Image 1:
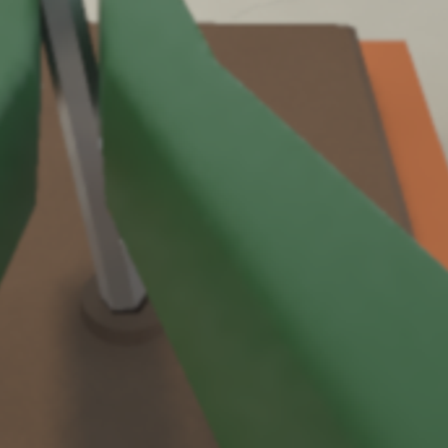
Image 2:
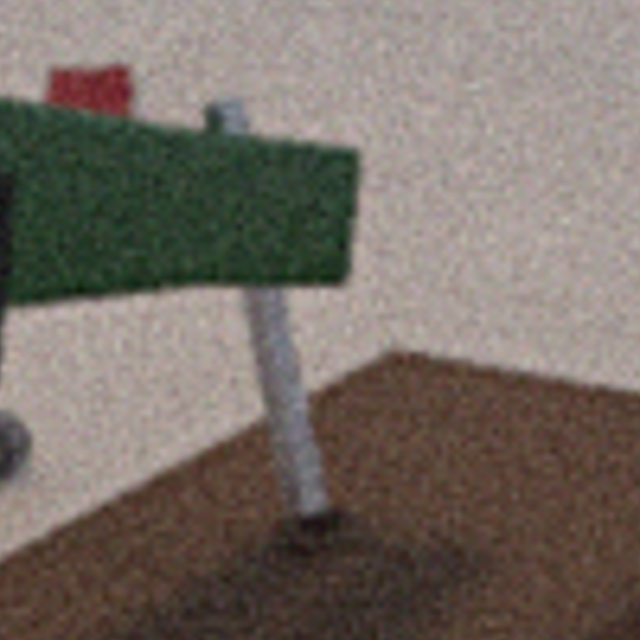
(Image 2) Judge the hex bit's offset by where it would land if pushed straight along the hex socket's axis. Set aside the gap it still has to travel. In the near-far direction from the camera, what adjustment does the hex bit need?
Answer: Move it farther from the camera.
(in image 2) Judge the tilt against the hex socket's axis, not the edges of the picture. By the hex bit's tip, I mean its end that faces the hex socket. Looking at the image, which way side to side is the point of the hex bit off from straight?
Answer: Right
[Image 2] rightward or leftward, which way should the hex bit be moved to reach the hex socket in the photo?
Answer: rightward
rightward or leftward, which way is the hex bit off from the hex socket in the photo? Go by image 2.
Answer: leftward
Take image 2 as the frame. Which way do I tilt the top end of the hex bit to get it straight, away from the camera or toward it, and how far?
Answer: Toward the camera, 5 degrees
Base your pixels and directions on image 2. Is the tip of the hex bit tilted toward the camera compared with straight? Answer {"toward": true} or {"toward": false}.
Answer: {"toward": true}
